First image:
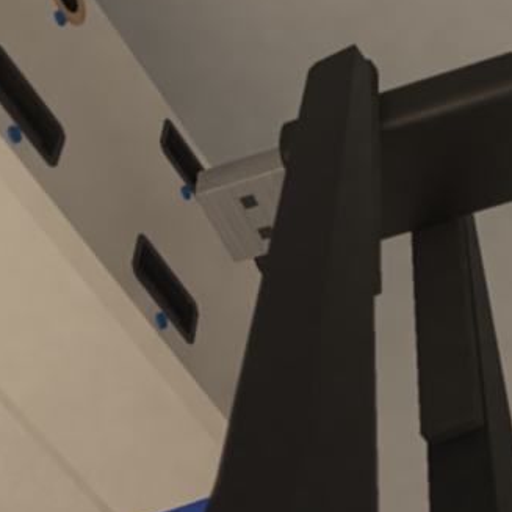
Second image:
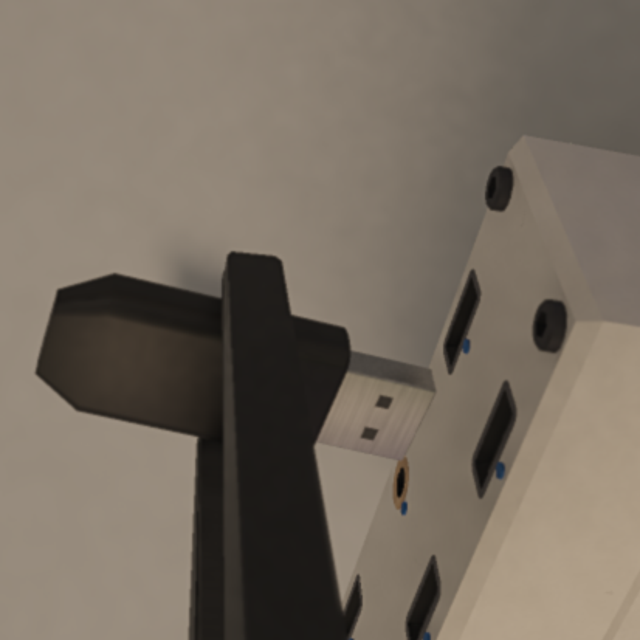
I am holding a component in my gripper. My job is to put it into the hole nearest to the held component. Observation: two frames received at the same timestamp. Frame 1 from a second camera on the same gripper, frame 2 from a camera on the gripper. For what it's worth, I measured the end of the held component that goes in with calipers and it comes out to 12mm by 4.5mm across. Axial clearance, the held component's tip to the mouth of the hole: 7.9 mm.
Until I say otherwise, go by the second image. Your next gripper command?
Tilt the component's rear end 4° toward the bottom of the picture and 3° further from the camera, pivoting on its tip. Shift the component 1.6 mm toward the bottom of the picture and 6.4 mm nearer to the camera. Then guide it straight in.
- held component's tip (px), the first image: x=216, y=217
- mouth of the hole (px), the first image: x=166, y=289
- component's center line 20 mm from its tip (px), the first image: x=367, y=171
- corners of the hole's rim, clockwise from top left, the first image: x=142, y=240, x=194, y=307, x=189, y=337, x=136, y=269
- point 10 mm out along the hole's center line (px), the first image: x=238, y=261
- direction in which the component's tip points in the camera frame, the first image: [-0.94, 0.31, 0.14]
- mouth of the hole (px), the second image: x=493, y=439
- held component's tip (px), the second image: x=417, y=415
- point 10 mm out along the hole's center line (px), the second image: x=414, y=428
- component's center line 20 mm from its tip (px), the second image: x=265, y=381
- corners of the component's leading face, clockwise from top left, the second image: x=432, y=367, x=437, y=391, x=402, y=462, x=398, y=437
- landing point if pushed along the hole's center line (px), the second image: x=477, y=424
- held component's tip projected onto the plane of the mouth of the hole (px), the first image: x=160, y=239
